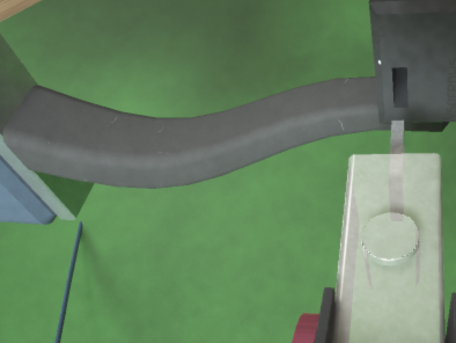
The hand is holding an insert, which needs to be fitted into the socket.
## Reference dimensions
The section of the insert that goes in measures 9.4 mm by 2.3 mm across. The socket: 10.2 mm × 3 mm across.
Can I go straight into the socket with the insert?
Yes. It's lined up and straight, so slide it straight in.
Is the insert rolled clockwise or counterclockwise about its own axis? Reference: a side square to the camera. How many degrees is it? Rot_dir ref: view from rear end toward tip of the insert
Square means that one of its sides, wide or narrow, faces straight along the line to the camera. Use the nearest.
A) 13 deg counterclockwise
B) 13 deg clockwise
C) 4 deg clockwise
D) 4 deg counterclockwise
D
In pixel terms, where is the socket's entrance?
x=400, y=88
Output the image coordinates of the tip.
x=398, y=138
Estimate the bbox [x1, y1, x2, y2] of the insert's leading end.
[392, 120, 404, 154]
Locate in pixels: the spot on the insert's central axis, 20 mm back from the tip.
x=395, y=221
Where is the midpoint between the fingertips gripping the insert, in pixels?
x=391, y=337
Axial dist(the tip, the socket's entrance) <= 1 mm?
no
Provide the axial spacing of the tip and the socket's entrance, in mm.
14.6
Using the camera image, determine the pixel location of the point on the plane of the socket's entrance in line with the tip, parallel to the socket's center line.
x=400, y=87
